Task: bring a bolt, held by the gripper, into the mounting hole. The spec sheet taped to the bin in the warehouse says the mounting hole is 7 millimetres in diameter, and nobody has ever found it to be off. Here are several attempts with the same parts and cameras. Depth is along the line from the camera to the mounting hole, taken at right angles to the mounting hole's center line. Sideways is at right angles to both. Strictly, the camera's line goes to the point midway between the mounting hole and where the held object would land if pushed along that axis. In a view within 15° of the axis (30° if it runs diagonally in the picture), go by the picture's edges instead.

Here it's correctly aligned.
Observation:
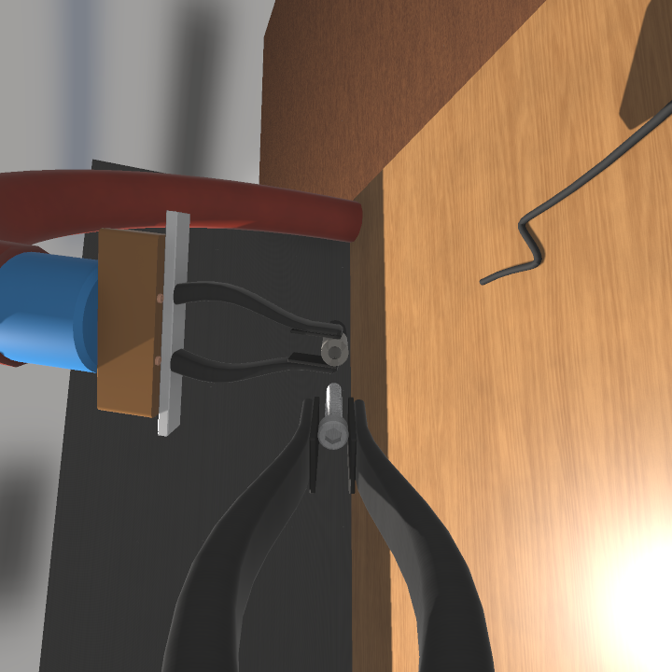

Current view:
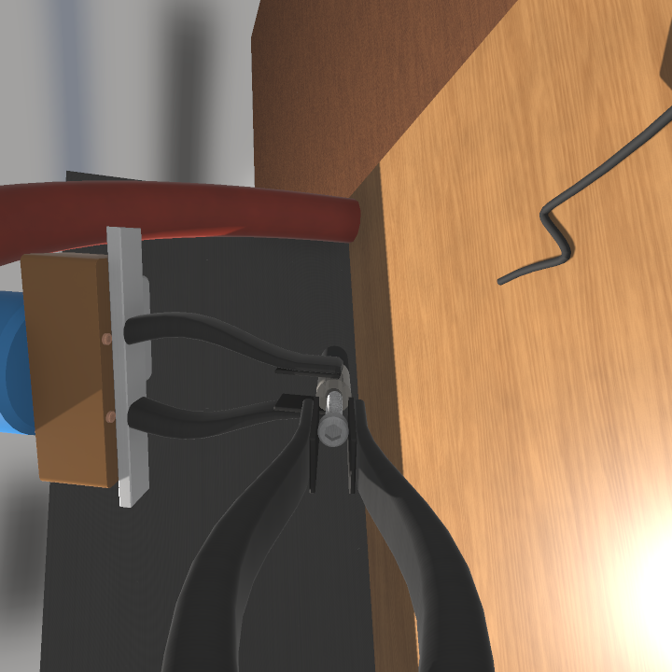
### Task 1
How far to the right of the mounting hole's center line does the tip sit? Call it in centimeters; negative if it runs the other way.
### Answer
0.04
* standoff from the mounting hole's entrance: 0.54 cm

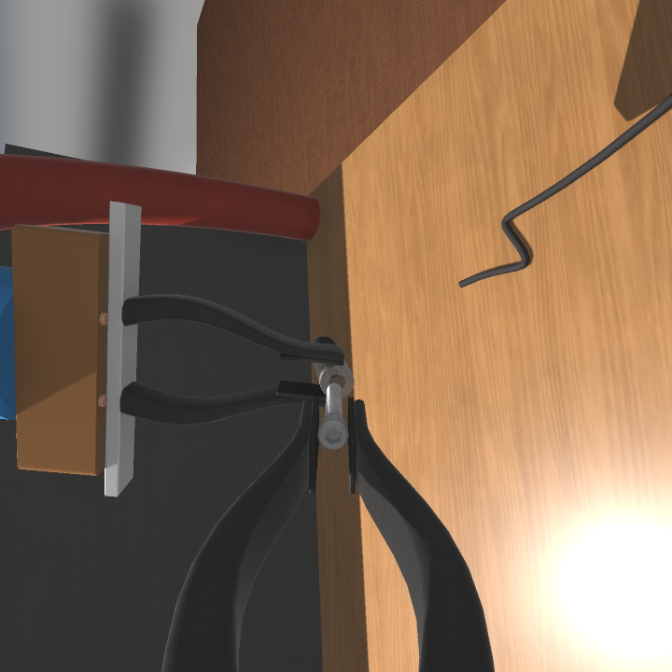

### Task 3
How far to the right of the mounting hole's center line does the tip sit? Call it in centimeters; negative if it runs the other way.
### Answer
-0.23
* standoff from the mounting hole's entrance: 1.06 cm

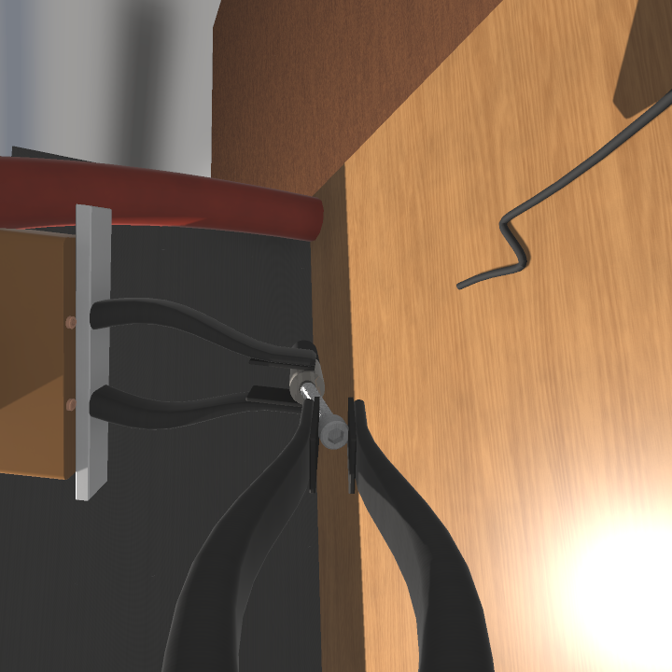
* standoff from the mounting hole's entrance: 0.76 cm

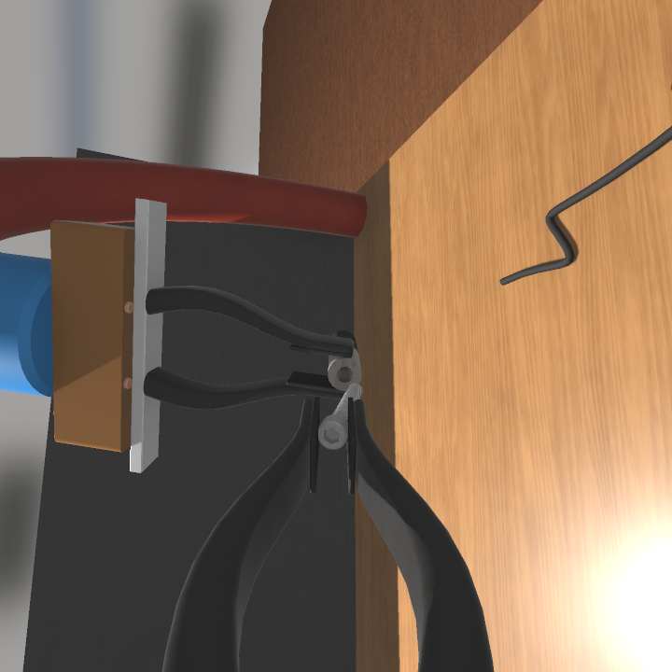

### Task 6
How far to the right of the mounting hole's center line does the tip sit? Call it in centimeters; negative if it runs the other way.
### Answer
0.37
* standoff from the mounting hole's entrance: 1.52 cm
